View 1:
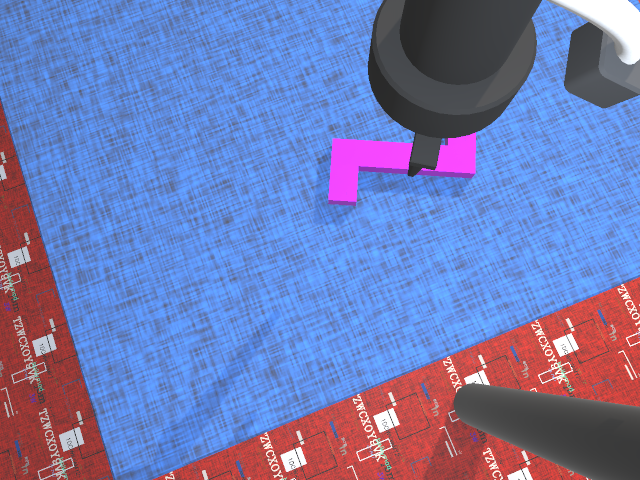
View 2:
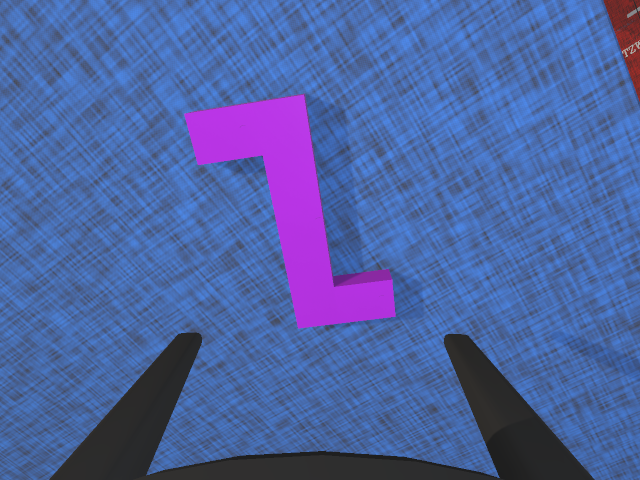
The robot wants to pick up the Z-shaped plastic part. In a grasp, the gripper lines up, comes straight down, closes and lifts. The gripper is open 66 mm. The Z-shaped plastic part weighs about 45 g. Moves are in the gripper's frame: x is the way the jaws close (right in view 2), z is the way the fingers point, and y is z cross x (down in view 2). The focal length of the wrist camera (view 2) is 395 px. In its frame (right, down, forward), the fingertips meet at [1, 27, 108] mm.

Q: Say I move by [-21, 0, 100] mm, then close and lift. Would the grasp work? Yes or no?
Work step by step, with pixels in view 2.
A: Open fingertips: [217, 217] and [347, 217]
Their height above the table: 5 mm
Way in: clear.
The fingers overlap it by 8 mm from their tips.
Width at the pads: 22 mm
Once gripped, the pads press on it about 10° from head-on.
Weight: about 45 g
Center of mass: [301, 221], 2 mm horizontally from the middle of where it's gripped
The pads can hold that.
Answer: Yes

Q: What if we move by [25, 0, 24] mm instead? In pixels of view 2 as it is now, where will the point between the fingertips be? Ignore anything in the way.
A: [398, 295]

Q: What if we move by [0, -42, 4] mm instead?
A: [323, 184]

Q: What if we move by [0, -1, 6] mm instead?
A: [322, 321]
